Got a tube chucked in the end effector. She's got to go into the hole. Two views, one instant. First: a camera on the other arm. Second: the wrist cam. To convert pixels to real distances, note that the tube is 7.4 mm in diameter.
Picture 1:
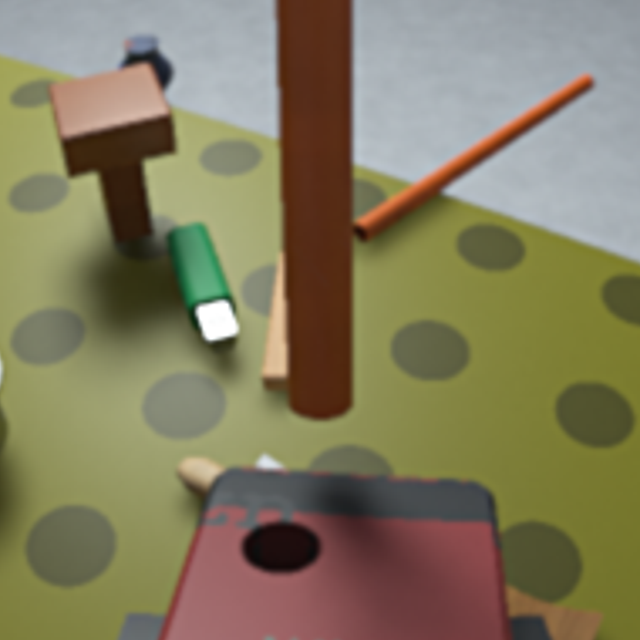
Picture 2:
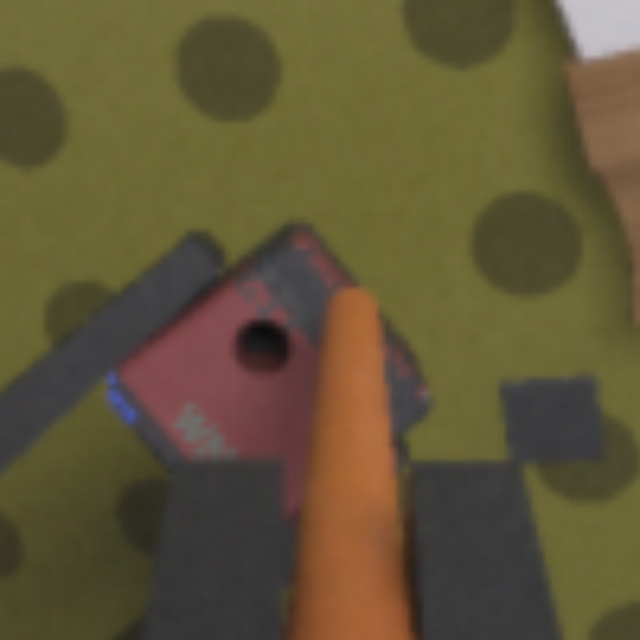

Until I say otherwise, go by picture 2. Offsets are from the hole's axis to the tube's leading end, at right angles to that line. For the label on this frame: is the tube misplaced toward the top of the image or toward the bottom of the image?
Top

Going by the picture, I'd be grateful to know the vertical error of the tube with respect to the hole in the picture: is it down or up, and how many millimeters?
Up, 6.6 mm

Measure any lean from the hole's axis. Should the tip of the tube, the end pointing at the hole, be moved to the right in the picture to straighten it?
No

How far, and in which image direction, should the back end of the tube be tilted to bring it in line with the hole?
2° to the right

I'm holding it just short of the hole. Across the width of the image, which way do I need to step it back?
To the left.
